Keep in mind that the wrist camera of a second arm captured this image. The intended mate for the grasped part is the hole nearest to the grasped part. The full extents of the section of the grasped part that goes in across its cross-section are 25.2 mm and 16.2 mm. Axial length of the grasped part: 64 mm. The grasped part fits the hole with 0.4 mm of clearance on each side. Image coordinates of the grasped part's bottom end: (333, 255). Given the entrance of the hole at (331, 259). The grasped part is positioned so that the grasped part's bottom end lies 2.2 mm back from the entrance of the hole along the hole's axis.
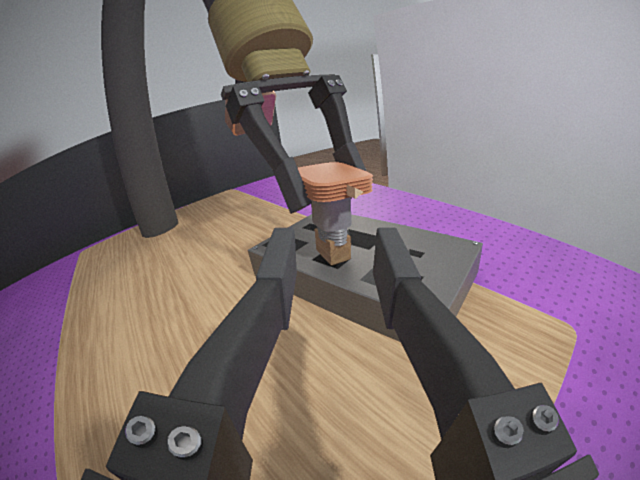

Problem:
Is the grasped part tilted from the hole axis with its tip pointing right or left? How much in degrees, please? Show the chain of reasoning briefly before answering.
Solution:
Tip at (333, 255)
50 mm back along its center line: (330, 191)
If it were straight, that would be at (324, 191)
The difference has a component of 5.1 px right
At about 1.48 px/mm, that's 5.1 / 1.48 = 3.4 mm
Its top leans asin(3.4 / 50) = 4° that way, so its tip points left
Final answer: Left, 4 degrees
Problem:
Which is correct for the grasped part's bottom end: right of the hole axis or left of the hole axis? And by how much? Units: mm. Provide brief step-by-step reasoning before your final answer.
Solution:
Tip at (333, 255), hole at (331, 259)
Gap along the axis ≈ 2.2 mm
Pushed straight in, it lands at (333, 257)
Its miss has a component of 2.4 px right
Scale that way ≈ 1.33 px/mm
Offset = 2.4 / 1.33 = 1.8 mm
Final answer: Right, 1.8 mm
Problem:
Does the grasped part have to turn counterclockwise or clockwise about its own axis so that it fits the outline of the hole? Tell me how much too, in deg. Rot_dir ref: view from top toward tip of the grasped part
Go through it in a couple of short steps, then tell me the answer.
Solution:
Across its tip, its midline runs from (323, 257) to (342, 252)
Matched to the hole, that would run from (326, 259) to (339, 250)
So it's rolled about 24° clockwise
Final answer: Counterclockwise, 24 degrees
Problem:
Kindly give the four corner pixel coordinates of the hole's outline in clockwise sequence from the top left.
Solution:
(310, 260), (325, 250), (351, 258), (337, 269)
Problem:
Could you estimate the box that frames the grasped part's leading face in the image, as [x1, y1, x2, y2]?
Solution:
[317, 246, 350, 265]
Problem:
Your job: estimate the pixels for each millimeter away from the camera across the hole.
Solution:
0.7
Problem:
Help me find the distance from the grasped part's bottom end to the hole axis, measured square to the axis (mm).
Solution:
2.6 mm
